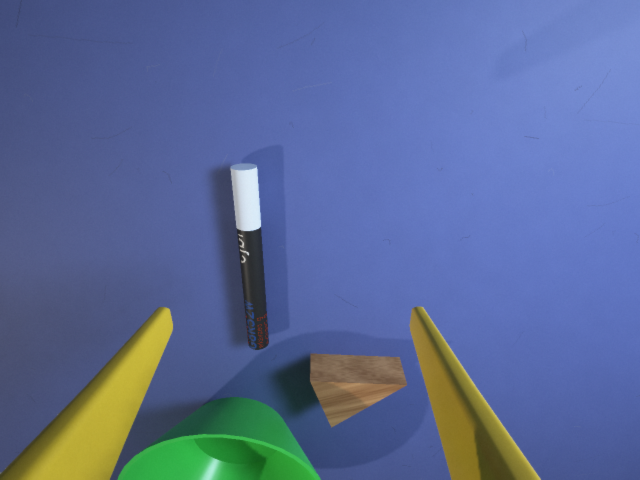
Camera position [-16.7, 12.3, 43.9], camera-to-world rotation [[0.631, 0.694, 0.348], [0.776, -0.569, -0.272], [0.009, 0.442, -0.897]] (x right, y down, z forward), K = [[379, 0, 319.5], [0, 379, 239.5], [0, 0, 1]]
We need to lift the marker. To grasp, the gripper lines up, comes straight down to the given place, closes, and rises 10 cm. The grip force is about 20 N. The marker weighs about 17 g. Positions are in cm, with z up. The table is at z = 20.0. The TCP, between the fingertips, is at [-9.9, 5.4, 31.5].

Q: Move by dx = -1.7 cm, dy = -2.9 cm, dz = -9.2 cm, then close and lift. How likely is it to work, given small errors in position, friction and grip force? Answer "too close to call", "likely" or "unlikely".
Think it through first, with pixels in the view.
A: Open fingertips: [169, 233] and [323, 233]
Their height above the table: 2.2 cm
Way in: clear.
Between the pads: nothing. They close 0.6 cm short of it.
Answer: unlikely
